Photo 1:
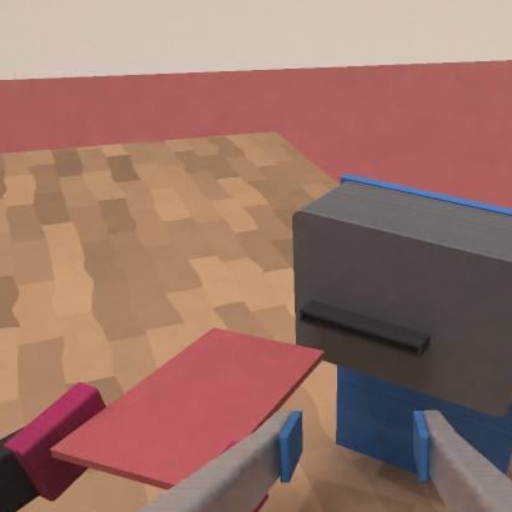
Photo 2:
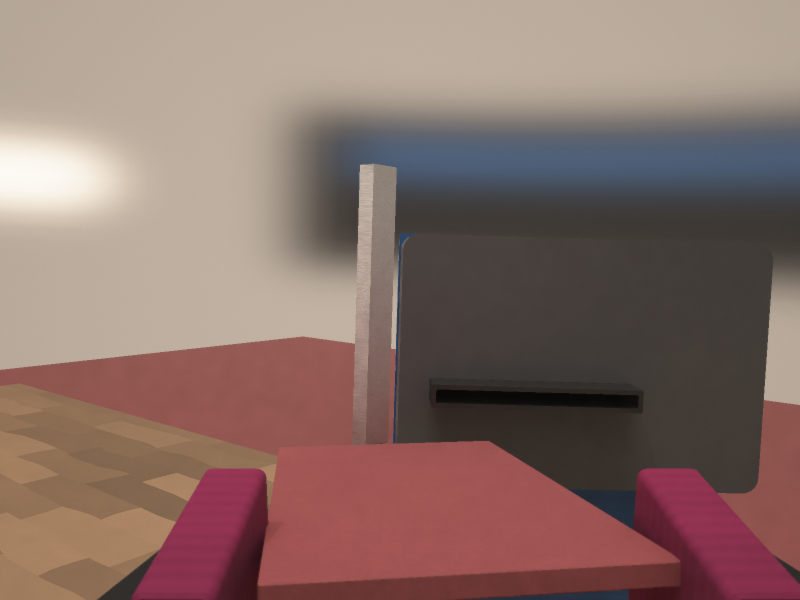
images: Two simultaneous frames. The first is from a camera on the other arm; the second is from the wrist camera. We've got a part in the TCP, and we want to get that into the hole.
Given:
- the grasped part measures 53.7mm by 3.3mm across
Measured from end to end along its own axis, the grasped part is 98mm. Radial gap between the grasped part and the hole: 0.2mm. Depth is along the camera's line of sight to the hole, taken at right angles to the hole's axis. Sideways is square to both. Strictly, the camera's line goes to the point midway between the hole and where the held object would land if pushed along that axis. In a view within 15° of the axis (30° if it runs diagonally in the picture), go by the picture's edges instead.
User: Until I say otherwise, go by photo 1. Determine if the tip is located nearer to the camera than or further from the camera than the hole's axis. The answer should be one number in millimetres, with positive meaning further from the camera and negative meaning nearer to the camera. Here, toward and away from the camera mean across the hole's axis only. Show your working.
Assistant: Photo 1: tip at x=267, y=342, hole at x=358, y=333
Photo 2: tip at x=385, y=450, hole at x=537, y=399
Let g be the gap along the axis, d the offset away from photo 1's camera, and s the offset downward in photo 1
s ≈ -23.4 mm
In photo 1 it looks 30.4 mm out along the axis: 0.65 g + 0.76 d + 0.05 s = 30.4
In photo 2 it looks -37.0 mm across the axis (right is positive): -0.99 d + 0.11 s = -37.0
Solving: g = 7.9 mm, d = 34.8 mm
Answer: 34.8
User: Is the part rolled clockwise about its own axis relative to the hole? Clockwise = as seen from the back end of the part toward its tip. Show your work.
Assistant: Across its tip, its midline runs from x=213, y=330 to x=324, y=354
Matched to the hole, that would run from x=213, y=328 to x=324, y=356
So it's rolled about 2° anticlockwise
Answer: No
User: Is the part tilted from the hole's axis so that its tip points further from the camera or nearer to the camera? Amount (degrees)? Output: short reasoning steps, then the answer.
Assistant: If it were straight, the part would be seen about 47° from end-on
It's seen about 38° from end-on
Its back end leans 47 - 38 = 9° nearer to the camera, so its tip points further from the camera
Answer: Further, 9°
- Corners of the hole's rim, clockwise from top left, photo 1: x=302, y=312, x=418, y=348, x=417, y=355, x=302, y=320
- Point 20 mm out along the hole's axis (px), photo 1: x=335, y=357
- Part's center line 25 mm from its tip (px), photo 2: x=399, y=469
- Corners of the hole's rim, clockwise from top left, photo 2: x=436, y=389, x=639, y=395, x=638, y=408, x=435, y=402
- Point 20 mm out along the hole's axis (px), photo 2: x=554, y=416
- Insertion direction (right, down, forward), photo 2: [-0.01, -0.07, 1.00]
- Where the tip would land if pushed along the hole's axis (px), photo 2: x=386, y=441
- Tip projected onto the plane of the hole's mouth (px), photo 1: x=278, y=333
